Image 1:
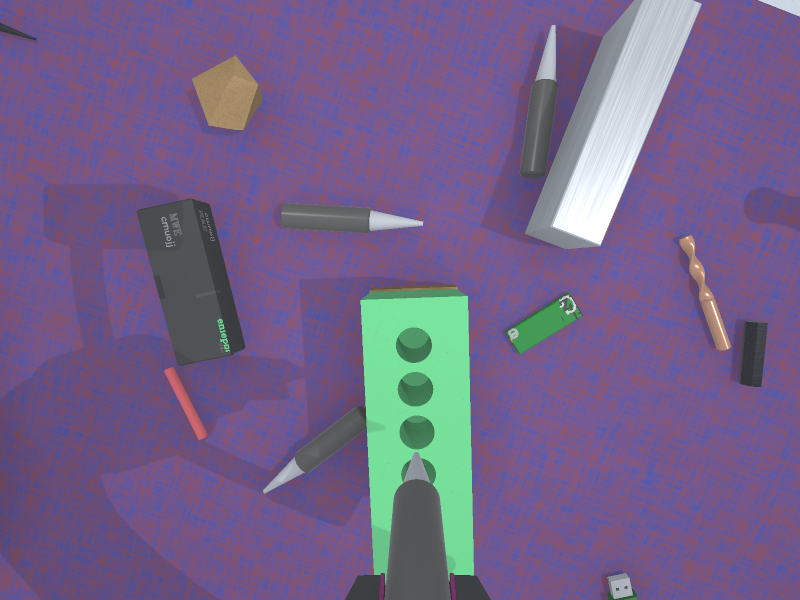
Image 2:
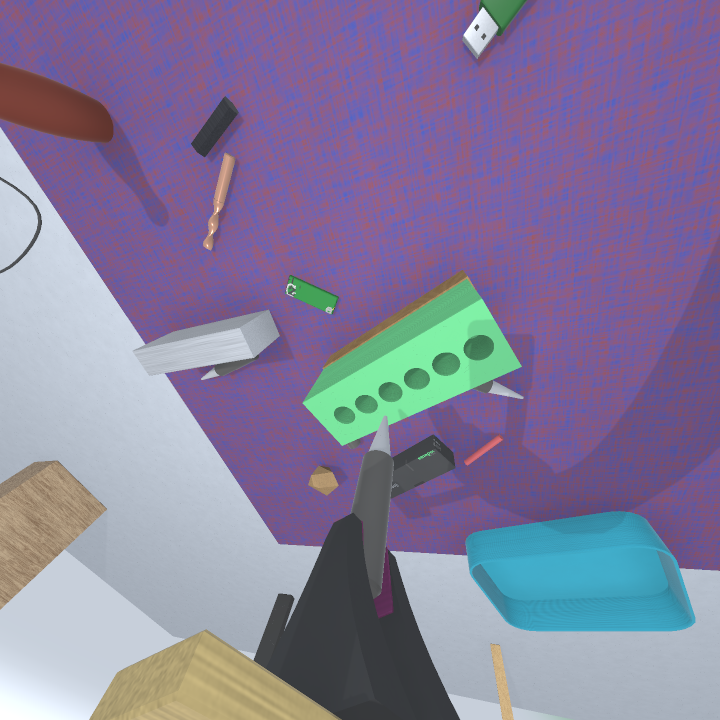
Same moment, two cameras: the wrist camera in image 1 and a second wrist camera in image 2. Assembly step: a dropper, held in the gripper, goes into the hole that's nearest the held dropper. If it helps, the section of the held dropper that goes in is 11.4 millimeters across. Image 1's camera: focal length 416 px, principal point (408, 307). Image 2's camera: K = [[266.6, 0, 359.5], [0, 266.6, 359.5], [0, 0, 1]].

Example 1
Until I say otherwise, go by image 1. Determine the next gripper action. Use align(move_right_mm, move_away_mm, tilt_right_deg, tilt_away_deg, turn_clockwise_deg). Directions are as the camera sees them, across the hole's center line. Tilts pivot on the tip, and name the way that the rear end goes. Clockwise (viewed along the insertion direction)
align(0.5, 0.9, 0, 0, 0)
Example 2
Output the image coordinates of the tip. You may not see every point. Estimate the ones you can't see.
(416, 454)
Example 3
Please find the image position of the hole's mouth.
(417, 432)
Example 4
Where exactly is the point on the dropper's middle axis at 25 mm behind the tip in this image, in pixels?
(416, 491)
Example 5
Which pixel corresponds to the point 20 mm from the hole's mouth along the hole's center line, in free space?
(417, 453)
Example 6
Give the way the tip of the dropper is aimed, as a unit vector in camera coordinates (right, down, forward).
[0.01, -0.11, 0.99]
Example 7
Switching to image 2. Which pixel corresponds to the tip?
(385, 417)
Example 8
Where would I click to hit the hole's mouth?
(390, 392)
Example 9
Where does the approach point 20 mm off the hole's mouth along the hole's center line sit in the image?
(386, 412)
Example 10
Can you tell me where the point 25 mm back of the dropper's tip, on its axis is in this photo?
(379, 452)
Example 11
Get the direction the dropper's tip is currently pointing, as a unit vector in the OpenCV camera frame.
[0.19, -0.47, 0.86]
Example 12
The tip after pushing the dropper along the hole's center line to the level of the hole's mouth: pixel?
(389, 393)
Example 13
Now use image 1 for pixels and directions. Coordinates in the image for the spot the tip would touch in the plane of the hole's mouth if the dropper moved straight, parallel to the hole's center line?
(415, 430)
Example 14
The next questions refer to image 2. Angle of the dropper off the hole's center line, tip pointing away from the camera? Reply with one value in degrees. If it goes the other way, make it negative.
0
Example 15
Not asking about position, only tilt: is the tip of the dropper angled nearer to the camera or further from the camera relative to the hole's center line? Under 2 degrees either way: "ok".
ok
